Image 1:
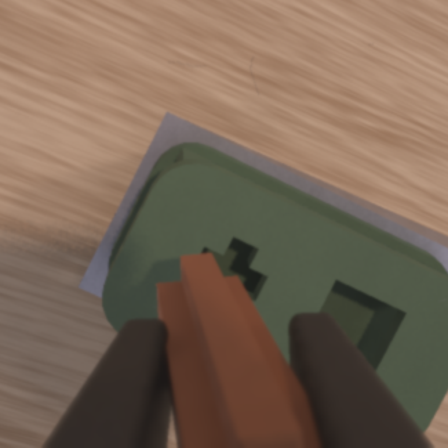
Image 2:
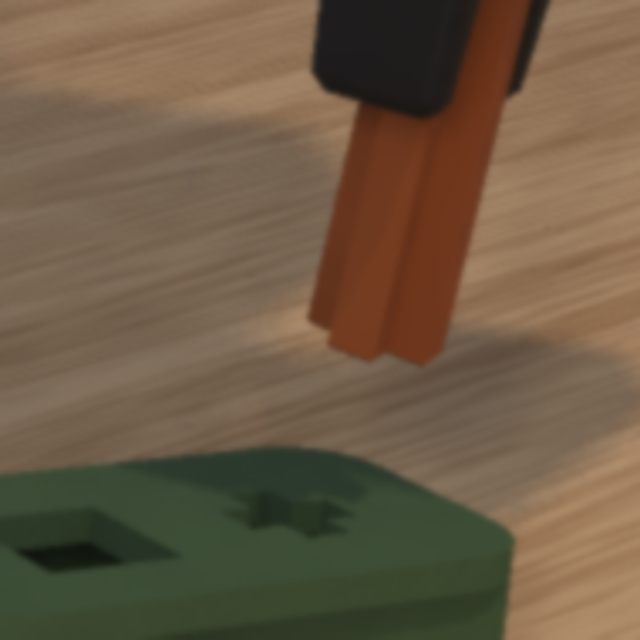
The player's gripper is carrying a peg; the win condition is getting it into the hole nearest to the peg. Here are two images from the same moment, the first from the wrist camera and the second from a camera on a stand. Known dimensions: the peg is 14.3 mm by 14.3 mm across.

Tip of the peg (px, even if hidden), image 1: [197, 294]
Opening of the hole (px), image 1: [229, 274]
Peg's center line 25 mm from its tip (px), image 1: [215, 345]
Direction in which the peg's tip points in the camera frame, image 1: [-0.12, 0.06, 0.99]
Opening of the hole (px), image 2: [288, 513]
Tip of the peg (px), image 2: [373, 340]
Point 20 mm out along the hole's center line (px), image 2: [308, 335]
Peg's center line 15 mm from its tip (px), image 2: [404, 213]
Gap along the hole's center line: 19.1 mm
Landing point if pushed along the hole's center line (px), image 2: [354, 508]
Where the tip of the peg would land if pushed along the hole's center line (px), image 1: [194, 252]
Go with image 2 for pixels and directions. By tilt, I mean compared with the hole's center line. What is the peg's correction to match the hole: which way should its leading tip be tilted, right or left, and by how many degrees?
Right, 7 degrees
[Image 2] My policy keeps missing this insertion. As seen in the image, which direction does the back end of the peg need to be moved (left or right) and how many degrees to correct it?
Left, 7 degrees
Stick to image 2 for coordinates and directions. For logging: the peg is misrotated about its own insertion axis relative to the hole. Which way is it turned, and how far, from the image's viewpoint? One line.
counterclockwise 29 degrees
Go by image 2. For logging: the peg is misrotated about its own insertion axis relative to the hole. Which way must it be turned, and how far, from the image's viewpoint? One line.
clockwise 29 degrees
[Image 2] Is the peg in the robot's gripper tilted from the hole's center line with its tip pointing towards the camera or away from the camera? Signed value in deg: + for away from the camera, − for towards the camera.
7
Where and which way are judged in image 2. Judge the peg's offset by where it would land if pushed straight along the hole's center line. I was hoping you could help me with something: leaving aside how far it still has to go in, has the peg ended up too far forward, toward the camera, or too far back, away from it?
back
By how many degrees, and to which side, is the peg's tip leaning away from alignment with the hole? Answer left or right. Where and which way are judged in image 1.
5 degrees, left
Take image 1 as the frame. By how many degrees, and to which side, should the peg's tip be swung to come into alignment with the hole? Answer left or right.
5 degrees, right
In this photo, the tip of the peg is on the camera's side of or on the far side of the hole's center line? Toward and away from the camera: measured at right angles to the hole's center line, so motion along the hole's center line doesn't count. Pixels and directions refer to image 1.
Camera's side
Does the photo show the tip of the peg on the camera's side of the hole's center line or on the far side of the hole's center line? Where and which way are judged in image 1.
Camera's side
